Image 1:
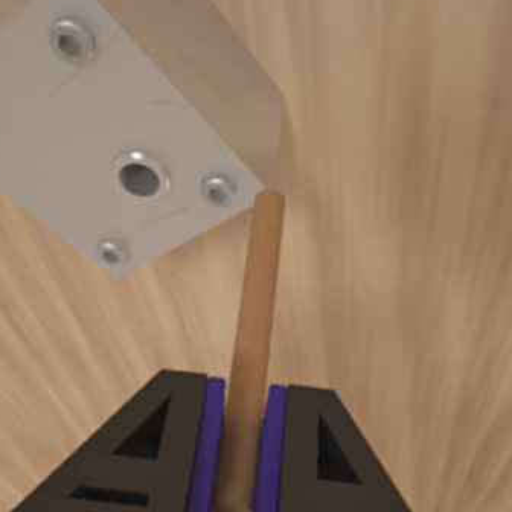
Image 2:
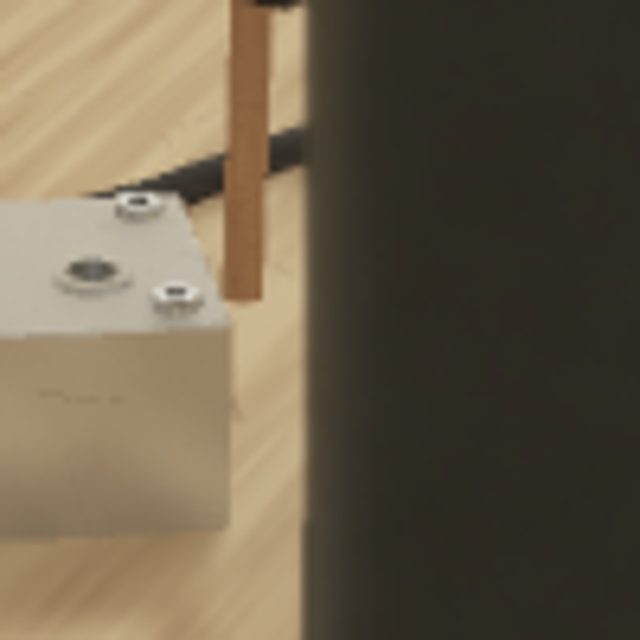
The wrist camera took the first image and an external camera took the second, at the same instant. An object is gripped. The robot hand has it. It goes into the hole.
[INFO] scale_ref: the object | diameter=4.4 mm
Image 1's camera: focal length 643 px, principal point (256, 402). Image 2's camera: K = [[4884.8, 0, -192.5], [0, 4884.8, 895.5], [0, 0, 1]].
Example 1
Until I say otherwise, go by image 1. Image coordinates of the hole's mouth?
(139, 180)
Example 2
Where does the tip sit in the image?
(269, 201)
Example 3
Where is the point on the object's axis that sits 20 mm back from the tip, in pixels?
(256, 312)
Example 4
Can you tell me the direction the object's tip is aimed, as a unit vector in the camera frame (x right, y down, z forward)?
[0.10, -0.86, 0.51]
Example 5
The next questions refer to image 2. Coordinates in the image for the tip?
(242, 295)
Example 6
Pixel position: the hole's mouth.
(92, 270)
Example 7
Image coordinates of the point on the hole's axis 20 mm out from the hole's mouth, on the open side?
(94, 95)
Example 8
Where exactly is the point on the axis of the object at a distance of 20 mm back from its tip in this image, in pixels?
(248, 117)
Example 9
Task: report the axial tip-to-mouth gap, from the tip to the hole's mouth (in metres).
0.0015 m
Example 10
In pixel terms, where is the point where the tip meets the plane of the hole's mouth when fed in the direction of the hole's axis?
(241, 308)
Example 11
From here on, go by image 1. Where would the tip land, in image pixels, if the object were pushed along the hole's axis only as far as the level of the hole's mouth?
(270, 193)
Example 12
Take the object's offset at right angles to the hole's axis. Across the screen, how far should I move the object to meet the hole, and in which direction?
18.5 mm to the left
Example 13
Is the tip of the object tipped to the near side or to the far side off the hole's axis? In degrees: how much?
0°
